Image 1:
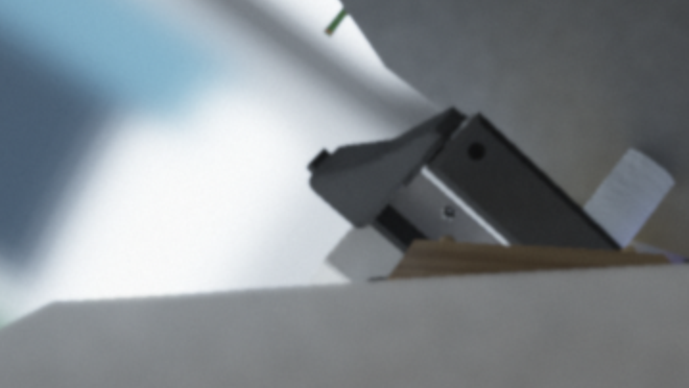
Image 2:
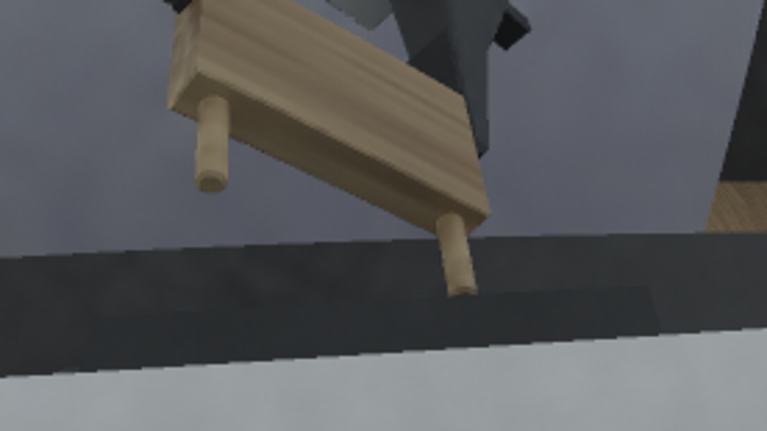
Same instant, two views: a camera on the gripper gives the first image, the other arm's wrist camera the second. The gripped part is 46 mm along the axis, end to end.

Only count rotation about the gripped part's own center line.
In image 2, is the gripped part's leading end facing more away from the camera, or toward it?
Toward
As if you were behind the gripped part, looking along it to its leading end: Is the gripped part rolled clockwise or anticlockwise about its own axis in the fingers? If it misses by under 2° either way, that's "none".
Clockwise
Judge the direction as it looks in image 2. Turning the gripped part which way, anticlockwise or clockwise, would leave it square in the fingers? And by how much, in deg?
7° clockwise
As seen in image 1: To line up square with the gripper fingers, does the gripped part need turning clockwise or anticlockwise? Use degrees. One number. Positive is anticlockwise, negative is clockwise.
7
